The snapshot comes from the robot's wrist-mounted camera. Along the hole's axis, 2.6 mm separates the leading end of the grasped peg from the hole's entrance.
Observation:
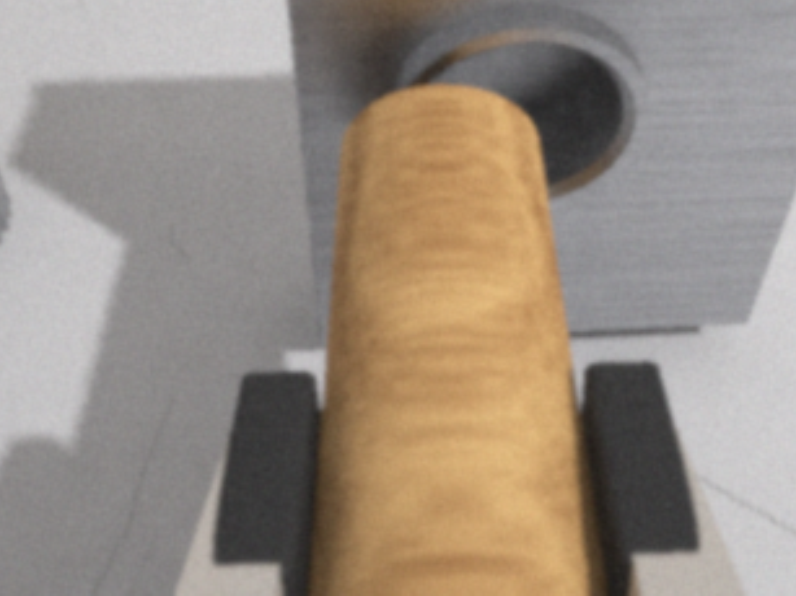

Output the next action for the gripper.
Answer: Swing the grasped peg's rear end 2° right and 2° to the near side, pivoting on its leading end. Shift the grasped peg 10.8 mm right. Then guide it straight in.

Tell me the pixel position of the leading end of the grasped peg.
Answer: (440, 154)

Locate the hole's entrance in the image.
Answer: (522, 129)

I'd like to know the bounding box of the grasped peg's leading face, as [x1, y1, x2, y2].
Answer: [340, 85, 539, 215]

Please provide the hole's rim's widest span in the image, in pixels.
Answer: 209

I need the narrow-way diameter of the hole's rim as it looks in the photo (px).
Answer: 146

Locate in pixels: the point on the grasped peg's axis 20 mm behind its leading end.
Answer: (445, 297)

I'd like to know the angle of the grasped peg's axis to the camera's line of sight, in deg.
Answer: 50

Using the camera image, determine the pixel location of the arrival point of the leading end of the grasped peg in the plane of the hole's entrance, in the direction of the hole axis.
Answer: (438, 139)
